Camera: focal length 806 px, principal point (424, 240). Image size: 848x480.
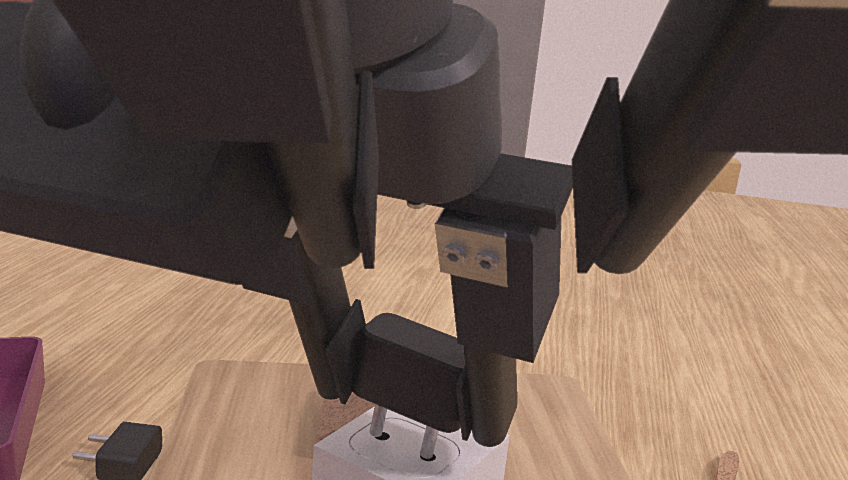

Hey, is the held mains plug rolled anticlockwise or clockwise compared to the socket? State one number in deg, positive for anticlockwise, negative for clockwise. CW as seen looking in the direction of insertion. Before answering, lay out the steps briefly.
Across its tip, its midline runs from (370, 431) to (431, 458)
Matched to the socket, that would run from (373, 428) to (428, 461)
So it's rolled about 11° anticlockwise
So: 11

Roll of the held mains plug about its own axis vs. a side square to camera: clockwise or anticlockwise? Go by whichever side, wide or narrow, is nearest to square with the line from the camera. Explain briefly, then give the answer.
Across its tip, its midline runs from (370, 431) to (431, 458)
Square to the camera, that would run from (367, 436) to (433, 452)
So it's rolled about 17° clockwise
So: clockwise

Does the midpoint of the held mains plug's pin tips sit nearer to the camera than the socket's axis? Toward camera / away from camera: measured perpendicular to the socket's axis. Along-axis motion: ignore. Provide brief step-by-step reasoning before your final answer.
Tip at (400, 444), socket at (404, 446)
Gap along the axis ≈ 1.5 mm
Pushed straight in, it lands at (400, 448)
Its miss has a component of 2.8 px nearer to the camera
Scale that way ≈ 1.64 px/mm
Offset = 2.8 / 1.64 = 1.7 mm
So: yes

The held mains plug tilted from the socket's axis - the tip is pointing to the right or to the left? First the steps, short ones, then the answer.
Tip at (400, 444)
30 mm back along its center line: (417, 368)
If it were straight, that would be at (407, 364)
The difference has a component of 10.2 px to the right
At about 3.08 px/mm, that's 10.2 / 3.08 = 3.3 mm
Its top leans asin(3.3 / 30) = 6° that way, so its tip points to the left
So: left

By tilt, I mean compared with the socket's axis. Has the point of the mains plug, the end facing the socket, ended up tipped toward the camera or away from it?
Away from it
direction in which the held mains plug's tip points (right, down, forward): [-0.20, 0.91, 0.37]
